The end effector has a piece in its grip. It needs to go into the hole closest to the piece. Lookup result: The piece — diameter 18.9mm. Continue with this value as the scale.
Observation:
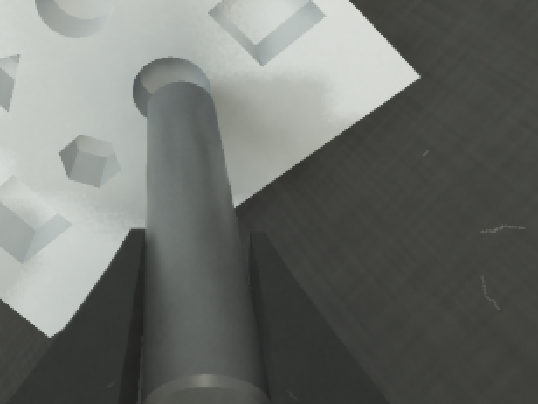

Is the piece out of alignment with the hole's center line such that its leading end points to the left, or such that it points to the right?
left
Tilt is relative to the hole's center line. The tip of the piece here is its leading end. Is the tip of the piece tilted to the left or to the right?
The tip is tilted to the left.
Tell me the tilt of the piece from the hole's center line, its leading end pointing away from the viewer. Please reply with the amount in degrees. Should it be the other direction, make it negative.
-5
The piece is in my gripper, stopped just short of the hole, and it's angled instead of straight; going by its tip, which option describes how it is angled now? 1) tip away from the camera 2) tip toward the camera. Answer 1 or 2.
2
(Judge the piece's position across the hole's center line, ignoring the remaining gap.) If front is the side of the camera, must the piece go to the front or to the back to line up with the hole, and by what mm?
To the front, 2.1 mm.
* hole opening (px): (171, 93)
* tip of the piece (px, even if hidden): (180, 108)
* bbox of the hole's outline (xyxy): [132, 57, 211, 127]
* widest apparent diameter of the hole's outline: 79 px
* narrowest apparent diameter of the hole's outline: 70 px
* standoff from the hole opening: 4.2 mm
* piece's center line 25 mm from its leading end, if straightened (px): (179, 167)
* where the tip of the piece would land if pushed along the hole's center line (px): (181, 100)
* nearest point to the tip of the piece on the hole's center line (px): (171, 101)
